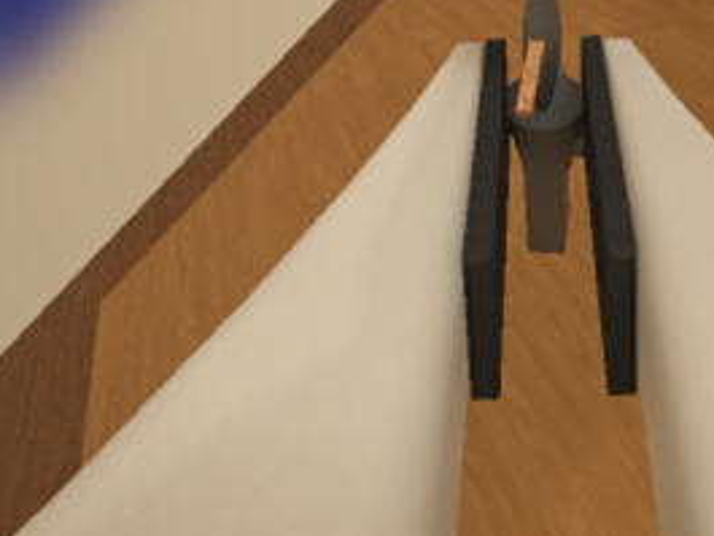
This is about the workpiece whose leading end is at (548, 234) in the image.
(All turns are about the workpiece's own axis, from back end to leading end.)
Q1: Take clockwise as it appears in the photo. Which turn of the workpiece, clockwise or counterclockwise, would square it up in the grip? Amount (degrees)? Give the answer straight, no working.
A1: Counterclockwise, 7°
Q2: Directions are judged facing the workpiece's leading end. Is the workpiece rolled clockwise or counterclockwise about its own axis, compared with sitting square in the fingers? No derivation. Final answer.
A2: Counterclockwise
